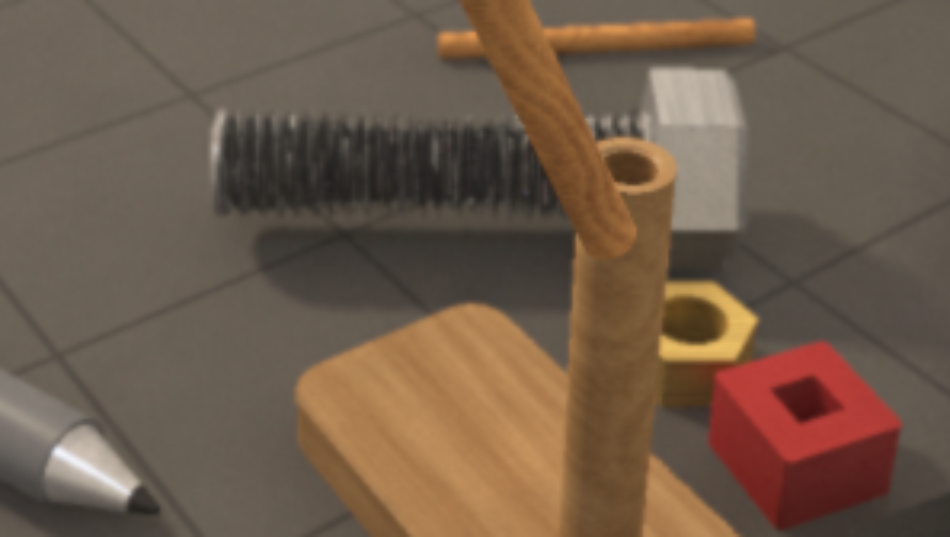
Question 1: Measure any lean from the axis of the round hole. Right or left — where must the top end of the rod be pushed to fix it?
It must be pushed to the right.
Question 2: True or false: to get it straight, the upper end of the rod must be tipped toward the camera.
False
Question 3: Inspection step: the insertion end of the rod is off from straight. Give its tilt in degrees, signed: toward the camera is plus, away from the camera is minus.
-13°
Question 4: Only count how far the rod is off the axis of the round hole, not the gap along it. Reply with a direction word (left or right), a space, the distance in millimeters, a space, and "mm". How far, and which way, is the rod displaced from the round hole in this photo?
left 1 mm
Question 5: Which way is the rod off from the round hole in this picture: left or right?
left
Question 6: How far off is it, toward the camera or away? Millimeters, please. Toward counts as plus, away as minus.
+24 mm
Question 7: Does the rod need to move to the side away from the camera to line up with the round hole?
Yes
